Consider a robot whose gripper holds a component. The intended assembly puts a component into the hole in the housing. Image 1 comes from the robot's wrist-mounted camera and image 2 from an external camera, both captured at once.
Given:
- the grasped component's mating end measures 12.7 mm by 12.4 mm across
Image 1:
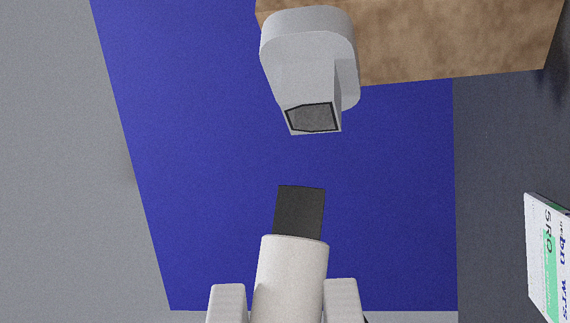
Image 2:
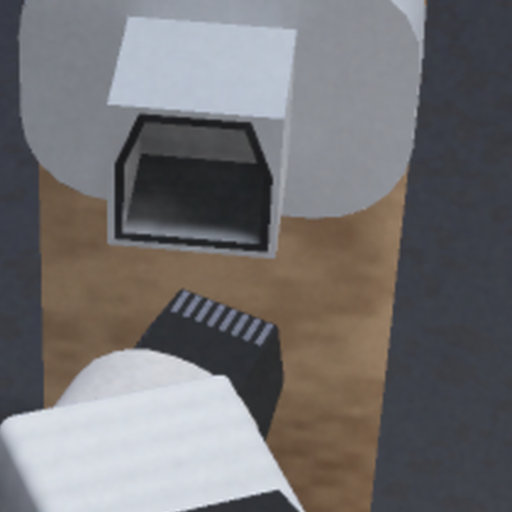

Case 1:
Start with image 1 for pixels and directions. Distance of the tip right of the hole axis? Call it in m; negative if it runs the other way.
-0.0017

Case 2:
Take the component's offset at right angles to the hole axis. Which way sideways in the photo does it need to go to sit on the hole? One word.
right

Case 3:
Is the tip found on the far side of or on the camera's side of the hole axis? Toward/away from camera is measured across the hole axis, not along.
Camera's side

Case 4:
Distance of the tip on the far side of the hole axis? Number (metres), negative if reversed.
-0.0045

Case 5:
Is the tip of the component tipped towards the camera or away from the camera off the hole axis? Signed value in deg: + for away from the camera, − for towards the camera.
-15

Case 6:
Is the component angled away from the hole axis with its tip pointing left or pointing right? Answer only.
Right

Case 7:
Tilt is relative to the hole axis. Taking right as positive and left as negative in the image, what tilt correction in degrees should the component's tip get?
-5°

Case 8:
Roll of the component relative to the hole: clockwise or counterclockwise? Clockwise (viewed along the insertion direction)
Clockwise

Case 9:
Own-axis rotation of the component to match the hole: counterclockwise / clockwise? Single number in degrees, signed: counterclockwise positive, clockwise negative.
10
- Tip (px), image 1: [302, 191]
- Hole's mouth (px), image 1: [311, 118]
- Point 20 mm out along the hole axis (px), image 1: [309, 176]
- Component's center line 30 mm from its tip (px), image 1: [287, 305]
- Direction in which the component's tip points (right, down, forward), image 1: [0.14, -0.96, 0.26]
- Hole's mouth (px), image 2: [193, 183]
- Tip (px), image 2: [213, 363]
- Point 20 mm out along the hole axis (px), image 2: [168, 314]
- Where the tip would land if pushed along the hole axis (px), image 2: [242, 180]
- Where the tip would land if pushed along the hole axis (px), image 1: [306, 109]
